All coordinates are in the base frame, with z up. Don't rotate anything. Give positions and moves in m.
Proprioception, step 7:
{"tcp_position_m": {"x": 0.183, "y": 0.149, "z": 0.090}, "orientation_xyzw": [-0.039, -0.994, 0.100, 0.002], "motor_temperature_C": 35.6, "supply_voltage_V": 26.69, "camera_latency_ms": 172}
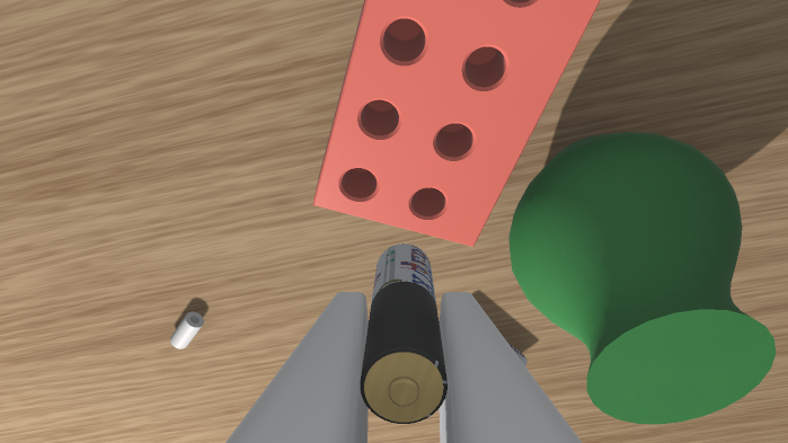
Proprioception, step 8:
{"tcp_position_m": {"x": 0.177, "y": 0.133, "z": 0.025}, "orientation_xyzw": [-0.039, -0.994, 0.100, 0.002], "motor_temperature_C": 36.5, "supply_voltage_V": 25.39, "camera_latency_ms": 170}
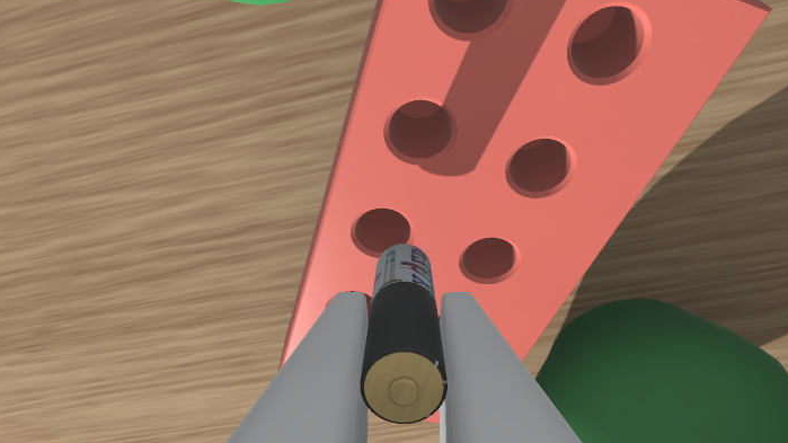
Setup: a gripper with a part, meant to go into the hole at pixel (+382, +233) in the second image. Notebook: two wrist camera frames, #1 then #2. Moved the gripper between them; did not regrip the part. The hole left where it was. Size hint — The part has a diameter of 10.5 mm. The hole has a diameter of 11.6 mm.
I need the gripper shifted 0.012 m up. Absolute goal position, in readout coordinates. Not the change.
{"x": 0.177, "y": 0.133, "z": 0.037}
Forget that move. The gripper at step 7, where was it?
{"x": 0.183, "y": 0.149, "z": 0.090}
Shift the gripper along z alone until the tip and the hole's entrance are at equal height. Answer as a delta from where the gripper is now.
{"x": 0.000, "y": 0.000, "z": -0.012}
